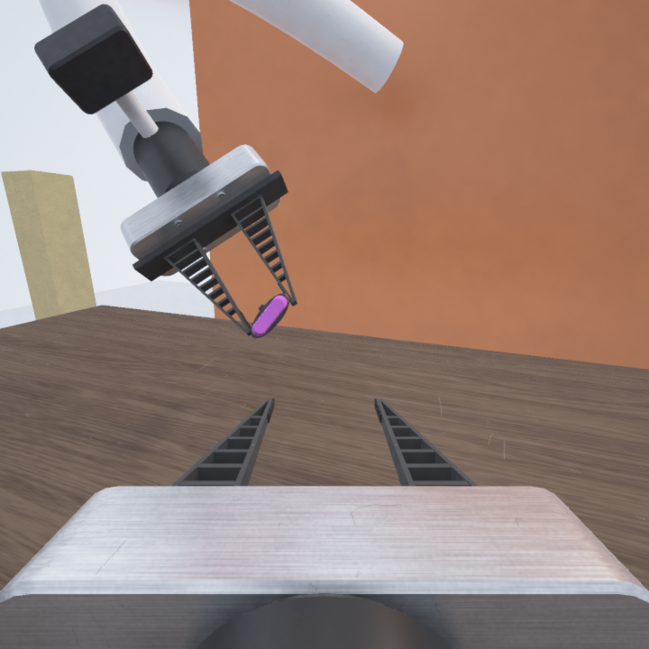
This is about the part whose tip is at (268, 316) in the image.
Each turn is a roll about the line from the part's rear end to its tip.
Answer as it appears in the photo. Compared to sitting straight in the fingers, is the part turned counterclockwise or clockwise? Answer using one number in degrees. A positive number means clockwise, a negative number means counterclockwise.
-18
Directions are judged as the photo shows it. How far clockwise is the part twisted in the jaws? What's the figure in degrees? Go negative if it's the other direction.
-18
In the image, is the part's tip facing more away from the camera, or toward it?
Toward
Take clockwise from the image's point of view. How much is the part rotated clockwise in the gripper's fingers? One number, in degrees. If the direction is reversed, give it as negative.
-18
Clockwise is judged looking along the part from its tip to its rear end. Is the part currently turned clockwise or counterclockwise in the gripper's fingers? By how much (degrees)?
Counterclockwise, 18°
